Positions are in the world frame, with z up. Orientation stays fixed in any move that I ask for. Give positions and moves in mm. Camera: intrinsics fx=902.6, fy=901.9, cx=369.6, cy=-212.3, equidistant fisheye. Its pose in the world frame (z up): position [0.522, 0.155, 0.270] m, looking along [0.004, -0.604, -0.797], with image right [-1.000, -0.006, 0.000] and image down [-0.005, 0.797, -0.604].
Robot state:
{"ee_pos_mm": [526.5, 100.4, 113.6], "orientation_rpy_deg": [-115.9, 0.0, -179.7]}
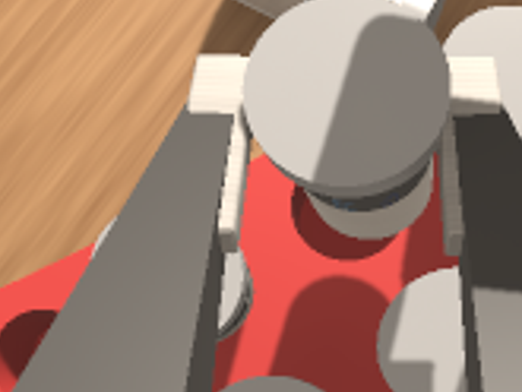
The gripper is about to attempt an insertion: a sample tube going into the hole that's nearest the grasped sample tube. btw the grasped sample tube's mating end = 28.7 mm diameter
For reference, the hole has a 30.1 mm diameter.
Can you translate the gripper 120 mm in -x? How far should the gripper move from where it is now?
[-120.0, 0.0, 0.0]
